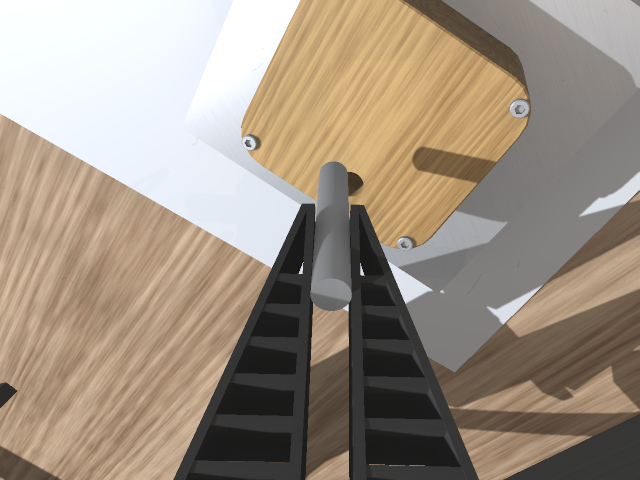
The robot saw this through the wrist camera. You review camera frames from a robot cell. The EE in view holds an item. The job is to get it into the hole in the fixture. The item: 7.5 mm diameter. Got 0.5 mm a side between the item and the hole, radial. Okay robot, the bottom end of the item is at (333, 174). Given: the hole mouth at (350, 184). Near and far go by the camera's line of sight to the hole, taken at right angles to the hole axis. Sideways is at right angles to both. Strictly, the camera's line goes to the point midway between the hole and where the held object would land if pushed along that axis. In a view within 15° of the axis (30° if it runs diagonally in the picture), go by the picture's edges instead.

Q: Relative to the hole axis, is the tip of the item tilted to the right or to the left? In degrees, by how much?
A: Left, 13°
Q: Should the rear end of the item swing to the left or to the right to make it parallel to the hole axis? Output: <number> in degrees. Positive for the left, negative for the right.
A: 13
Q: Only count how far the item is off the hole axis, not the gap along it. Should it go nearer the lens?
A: No
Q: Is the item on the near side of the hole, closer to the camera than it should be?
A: Yes
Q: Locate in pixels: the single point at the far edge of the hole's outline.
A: (344, 194)
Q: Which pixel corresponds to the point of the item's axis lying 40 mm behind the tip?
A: (331, 263)
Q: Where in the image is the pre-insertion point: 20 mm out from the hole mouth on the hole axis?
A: (334, 214)
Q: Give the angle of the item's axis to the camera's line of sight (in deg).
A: 26°
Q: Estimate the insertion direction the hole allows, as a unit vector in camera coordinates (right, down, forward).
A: [0.26, -0.50, 0.83]
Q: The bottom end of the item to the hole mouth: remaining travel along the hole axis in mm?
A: 22.8 mm
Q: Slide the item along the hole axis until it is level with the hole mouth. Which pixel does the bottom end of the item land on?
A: (352, 143)
